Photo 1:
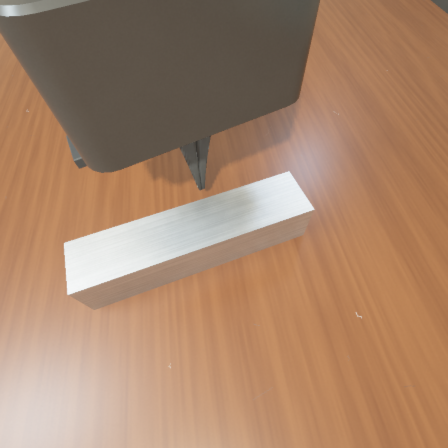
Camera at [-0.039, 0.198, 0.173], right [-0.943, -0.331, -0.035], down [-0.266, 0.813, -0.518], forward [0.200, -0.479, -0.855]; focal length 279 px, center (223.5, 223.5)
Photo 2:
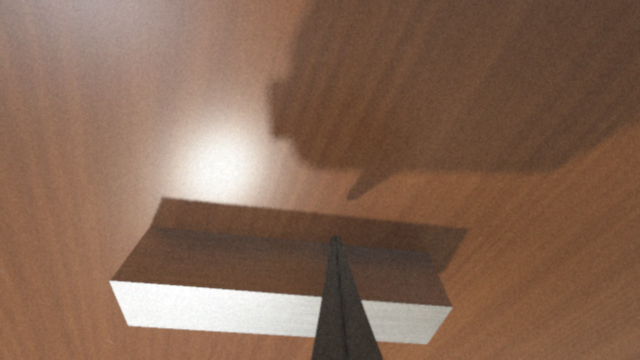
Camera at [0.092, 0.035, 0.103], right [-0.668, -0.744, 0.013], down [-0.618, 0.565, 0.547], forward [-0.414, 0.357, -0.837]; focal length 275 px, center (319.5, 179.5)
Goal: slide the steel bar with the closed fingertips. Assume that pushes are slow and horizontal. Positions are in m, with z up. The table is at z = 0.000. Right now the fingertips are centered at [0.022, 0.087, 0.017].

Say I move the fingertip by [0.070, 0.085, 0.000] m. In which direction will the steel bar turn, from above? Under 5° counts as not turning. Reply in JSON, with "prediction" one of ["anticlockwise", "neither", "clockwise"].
{"prediction": "neither"}
